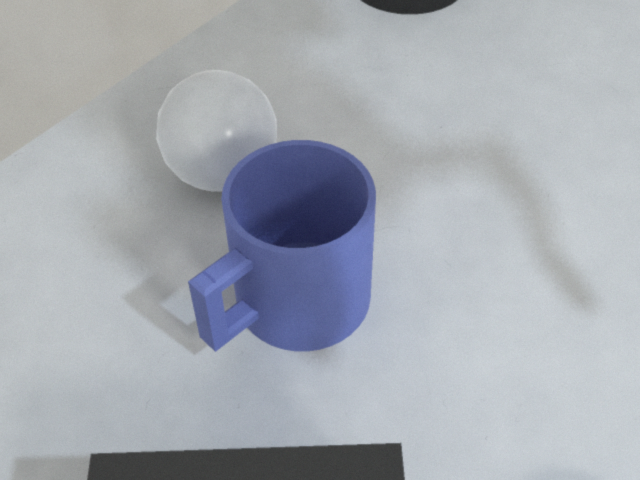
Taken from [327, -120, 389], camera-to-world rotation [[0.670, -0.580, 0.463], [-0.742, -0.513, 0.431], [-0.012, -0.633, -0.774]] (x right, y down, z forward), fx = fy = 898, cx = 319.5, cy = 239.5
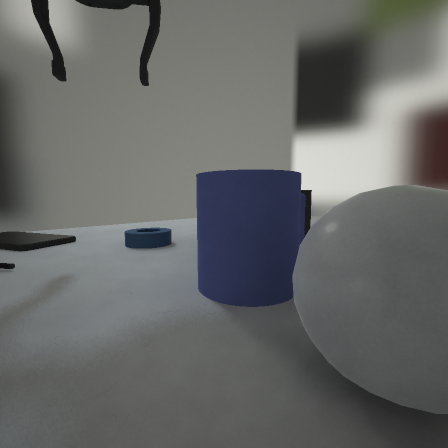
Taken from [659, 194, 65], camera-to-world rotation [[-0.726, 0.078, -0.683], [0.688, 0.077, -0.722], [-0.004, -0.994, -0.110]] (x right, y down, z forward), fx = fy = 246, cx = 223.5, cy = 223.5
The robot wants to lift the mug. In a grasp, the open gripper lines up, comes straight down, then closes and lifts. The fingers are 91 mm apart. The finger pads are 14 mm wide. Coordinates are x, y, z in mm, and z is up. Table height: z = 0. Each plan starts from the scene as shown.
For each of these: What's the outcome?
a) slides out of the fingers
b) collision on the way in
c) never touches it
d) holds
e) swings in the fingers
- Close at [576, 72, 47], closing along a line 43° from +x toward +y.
b
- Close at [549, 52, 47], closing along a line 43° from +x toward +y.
a
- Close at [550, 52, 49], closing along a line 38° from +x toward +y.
a
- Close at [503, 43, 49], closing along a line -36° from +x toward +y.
b
